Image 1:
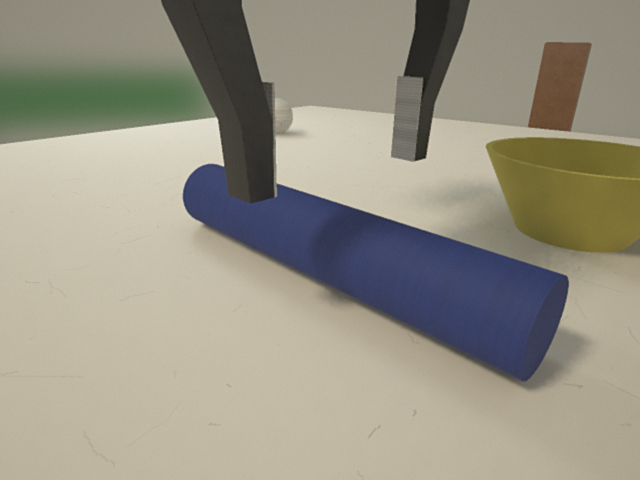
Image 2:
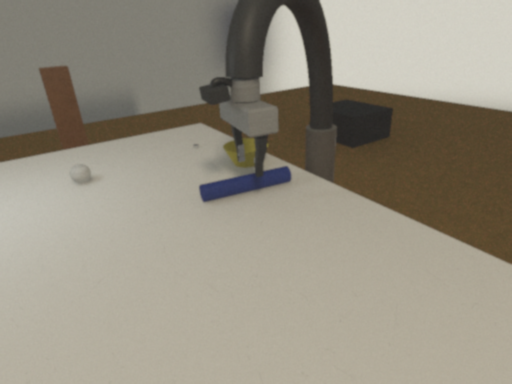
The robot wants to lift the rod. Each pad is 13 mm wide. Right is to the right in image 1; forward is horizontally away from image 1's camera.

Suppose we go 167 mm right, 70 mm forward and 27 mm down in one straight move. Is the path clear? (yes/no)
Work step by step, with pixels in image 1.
Path of the gripper's tip: [343, 173] to [625, 193]
Height above the table: 49 mm to 22 mm
After 51 mm, a finger hits the bowl at [506, 158].
Answer: no
